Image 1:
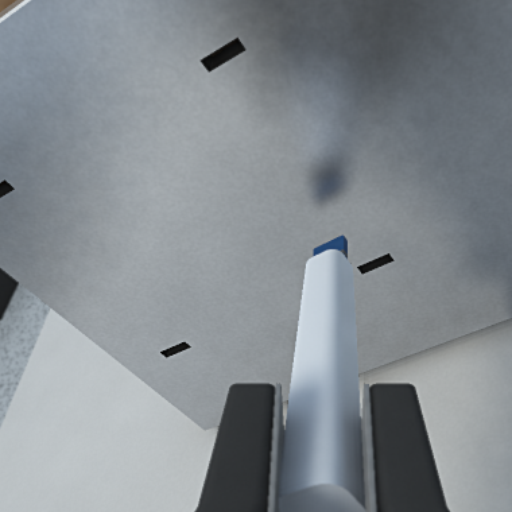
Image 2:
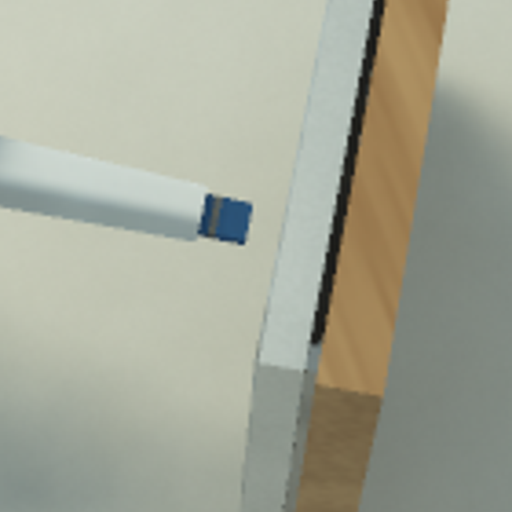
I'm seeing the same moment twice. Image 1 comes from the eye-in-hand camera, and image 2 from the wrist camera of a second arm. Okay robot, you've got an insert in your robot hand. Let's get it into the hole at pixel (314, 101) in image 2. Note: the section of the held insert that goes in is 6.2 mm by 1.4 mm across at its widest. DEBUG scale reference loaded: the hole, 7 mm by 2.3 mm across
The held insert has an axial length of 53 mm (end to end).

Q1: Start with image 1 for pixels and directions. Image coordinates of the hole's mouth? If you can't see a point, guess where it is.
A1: (223, 55)
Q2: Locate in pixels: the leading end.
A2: (330, 244)
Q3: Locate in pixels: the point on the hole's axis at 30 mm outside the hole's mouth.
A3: (197, 170)
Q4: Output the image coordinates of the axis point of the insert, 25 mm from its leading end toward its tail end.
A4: (326, 344)
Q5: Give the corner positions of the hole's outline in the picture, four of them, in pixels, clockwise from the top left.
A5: (199, 60), (237, 37), (246, 49), (208, 72)
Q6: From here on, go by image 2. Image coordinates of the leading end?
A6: (249, 224)
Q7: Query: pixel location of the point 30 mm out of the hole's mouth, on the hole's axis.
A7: (77, 60)
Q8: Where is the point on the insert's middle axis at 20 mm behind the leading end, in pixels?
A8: (107, 194)
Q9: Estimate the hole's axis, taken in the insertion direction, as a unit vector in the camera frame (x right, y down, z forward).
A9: [0.98, 0.18, -0.06]
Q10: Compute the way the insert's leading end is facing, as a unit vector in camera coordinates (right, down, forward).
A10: [0.98, 0.21, 0.01]
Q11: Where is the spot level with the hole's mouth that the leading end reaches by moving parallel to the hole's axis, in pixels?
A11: (298, 233)
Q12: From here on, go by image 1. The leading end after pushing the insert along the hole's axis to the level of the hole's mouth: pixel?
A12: (330, 219)
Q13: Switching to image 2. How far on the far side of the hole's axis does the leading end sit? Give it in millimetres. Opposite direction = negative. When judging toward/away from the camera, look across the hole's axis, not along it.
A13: 30.8
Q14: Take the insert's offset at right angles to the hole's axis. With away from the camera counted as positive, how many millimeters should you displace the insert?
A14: -30.8 mm
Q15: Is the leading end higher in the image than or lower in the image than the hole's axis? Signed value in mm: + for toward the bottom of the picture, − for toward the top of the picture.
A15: 17.3
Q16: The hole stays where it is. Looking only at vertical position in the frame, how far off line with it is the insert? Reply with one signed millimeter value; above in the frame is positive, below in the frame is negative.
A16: -17.3 mm
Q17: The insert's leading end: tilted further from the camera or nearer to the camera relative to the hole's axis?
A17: Further
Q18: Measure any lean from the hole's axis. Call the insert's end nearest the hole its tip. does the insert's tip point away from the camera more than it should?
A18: yes
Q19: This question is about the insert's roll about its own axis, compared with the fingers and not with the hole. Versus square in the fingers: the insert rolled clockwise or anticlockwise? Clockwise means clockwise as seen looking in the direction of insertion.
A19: Anticlockwise
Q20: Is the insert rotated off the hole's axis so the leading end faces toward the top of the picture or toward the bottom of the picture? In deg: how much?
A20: 1.9° down
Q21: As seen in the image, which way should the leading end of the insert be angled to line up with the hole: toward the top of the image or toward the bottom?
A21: top
